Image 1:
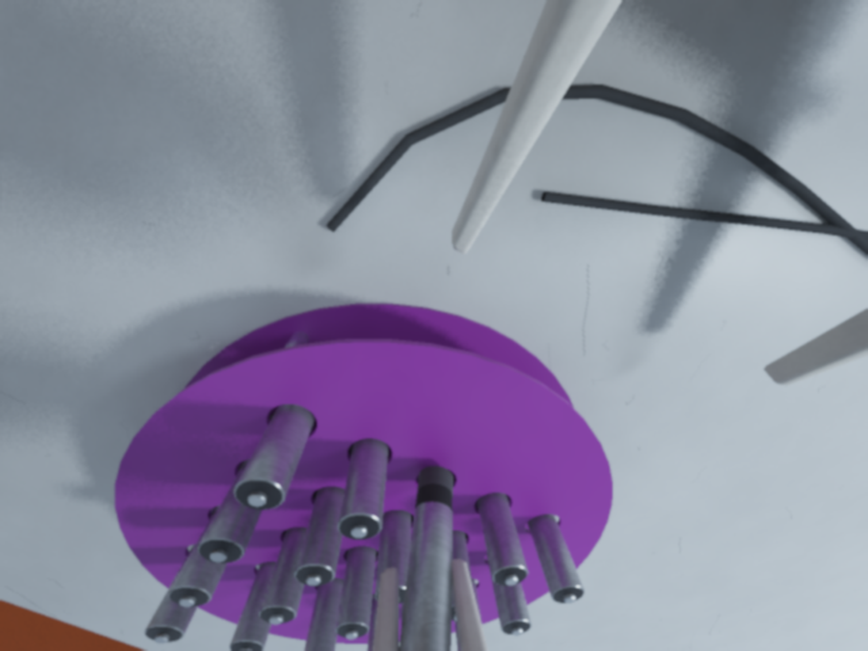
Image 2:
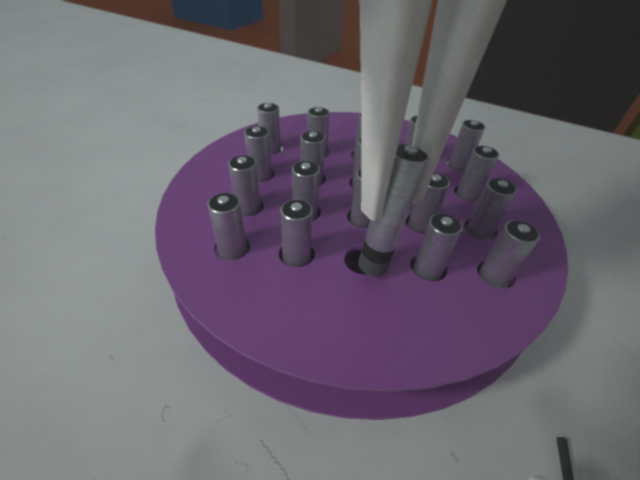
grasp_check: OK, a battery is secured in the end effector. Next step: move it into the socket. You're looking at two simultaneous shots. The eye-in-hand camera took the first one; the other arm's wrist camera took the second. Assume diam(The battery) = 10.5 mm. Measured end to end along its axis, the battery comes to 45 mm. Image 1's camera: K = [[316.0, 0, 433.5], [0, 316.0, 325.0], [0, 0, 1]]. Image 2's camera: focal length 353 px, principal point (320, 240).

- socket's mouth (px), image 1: (436, 481)
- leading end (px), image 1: (435, 475)
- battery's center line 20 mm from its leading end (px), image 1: (431, 546)
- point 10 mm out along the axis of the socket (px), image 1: (438, 512)
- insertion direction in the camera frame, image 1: [-0.07, -0.46, 0.89]
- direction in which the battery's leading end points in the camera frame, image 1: [0.06, -0.48, 0.88]
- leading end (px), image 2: (372, 266)
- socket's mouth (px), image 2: (362, 260)
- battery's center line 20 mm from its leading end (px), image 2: (387, 221)
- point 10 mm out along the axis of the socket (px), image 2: (366, 240)
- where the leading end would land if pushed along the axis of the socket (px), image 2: (371, 270)
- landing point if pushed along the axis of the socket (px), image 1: (435, 469)
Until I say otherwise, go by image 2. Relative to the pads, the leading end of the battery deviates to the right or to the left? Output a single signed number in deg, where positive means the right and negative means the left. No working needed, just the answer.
-10
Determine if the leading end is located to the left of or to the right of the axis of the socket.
right
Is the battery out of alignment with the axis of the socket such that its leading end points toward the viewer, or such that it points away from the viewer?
toward
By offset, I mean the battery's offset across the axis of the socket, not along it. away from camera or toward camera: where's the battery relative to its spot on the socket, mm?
toward camera, 3.9 mm
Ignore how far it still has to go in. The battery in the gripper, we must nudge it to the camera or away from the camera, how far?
Away from the camera, 3.9 mm.
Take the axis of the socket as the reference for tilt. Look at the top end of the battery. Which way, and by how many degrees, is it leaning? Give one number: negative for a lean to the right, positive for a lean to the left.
-4°
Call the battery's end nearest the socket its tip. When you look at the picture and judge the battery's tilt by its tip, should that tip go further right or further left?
The tip should go further right.
